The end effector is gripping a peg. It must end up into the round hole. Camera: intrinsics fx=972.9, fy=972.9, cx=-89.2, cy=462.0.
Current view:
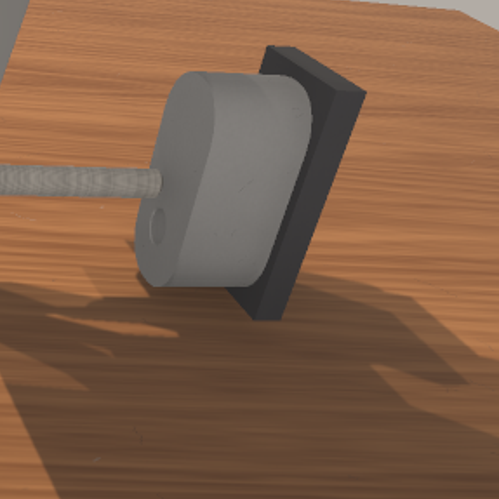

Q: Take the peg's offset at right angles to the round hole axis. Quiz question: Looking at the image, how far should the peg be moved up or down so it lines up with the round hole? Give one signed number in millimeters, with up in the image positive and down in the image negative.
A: -9 mm
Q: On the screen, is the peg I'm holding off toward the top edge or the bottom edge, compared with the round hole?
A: top
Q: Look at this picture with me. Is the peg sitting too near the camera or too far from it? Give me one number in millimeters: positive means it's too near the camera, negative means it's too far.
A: +4 mm
